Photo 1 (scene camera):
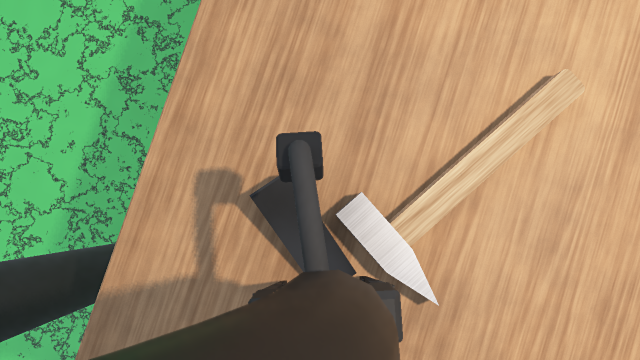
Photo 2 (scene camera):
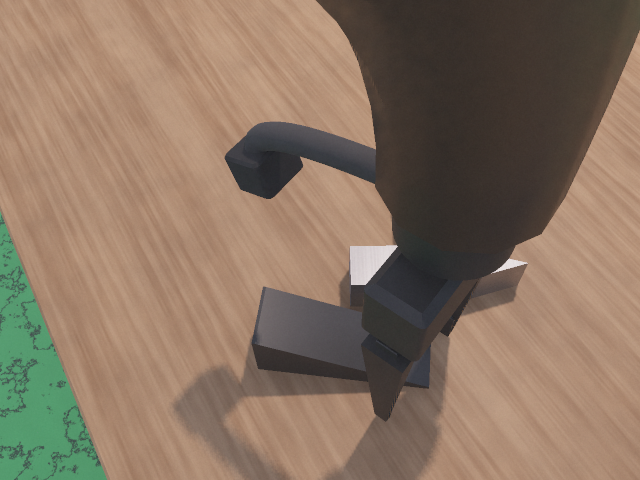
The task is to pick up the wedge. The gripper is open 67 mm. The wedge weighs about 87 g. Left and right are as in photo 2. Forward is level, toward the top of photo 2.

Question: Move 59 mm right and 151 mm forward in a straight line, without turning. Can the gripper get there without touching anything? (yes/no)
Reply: no
